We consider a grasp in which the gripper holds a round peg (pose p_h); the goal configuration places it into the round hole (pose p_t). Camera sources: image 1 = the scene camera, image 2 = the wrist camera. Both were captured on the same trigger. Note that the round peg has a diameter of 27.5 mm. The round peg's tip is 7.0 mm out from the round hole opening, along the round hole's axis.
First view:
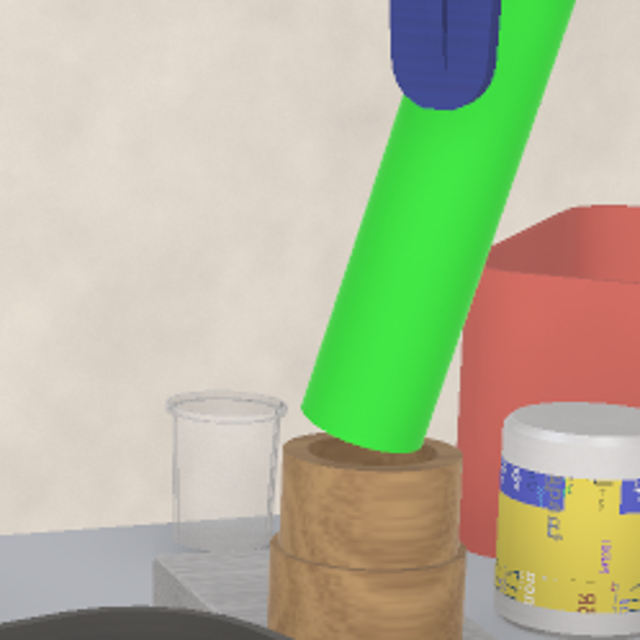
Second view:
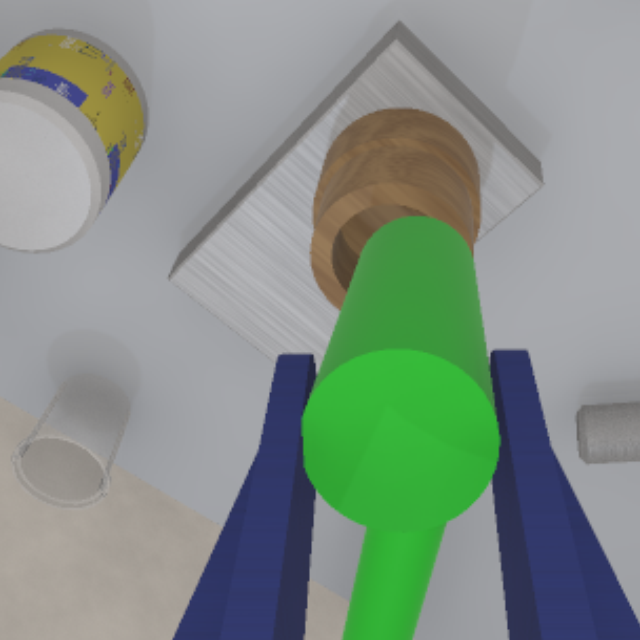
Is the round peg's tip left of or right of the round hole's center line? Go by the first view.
Left

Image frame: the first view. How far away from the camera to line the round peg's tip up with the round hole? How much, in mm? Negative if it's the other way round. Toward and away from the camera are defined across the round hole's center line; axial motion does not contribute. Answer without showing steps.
5.6

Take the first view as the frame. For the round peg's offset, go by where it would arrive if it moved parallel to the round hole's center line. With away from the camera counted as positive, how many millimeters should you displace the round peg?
5.6 mm

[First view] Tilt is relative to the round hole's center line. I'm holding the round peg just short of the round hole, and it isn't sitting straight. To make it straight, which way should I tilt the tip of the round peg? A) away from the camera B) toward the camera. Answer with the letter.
B

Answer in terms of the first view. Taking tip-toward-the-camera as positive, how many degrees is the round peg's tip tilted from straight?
-8 degrees
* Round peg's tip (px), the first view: (361, 424)
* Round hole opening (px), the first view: (372, 450)
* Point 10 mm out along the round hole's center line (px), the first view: (374, 406)
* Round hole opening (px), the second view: (391, 259)
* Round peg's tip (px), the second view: (415, 274)
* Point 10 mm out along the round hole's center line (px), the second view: (388, 280)
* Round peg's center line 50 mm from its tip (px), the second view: (409, 335)
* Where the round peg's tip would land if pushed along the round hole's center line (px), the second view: (416, 259)
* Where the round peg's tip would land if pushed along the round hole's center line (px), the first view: (360, 456)
